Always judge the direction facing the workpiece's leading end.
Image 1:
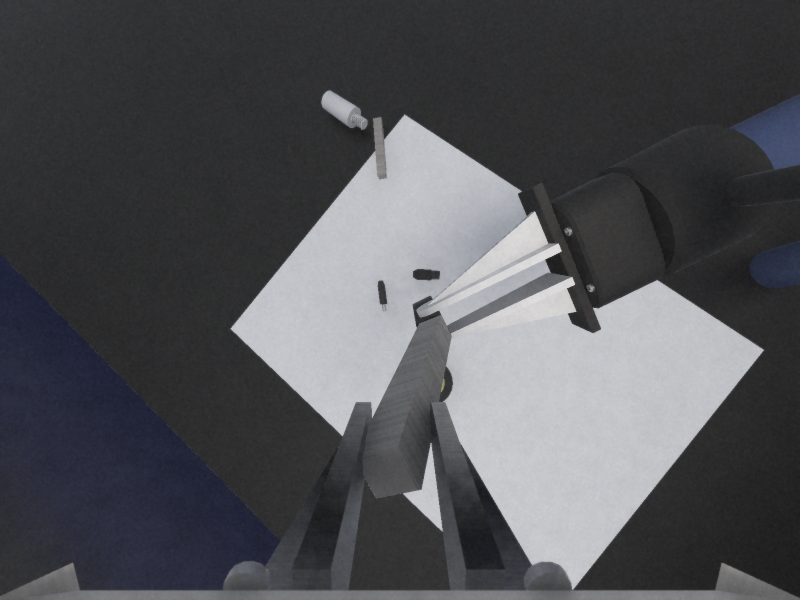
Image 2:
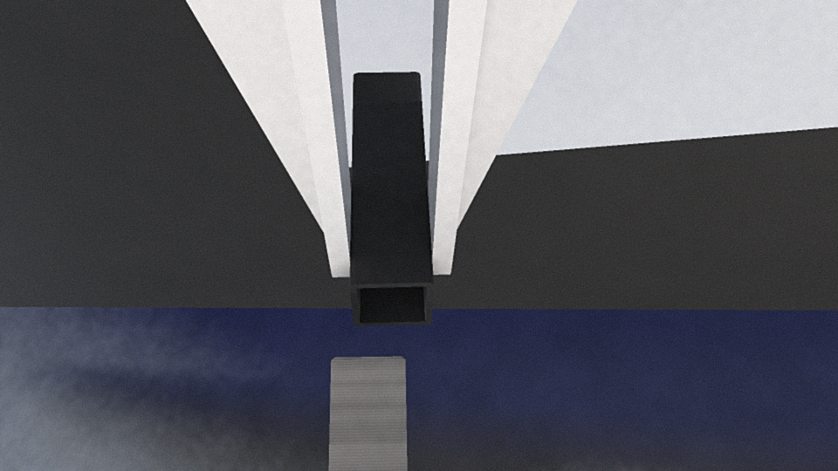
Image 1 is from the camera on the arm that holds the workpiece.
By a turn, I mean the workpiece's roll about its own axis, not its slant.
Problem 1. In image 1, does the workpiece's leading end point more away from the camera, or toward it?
Away
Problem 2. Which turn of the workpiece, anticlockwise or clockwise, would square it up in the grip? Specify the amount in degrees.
Anticlockwise, 27 degrees
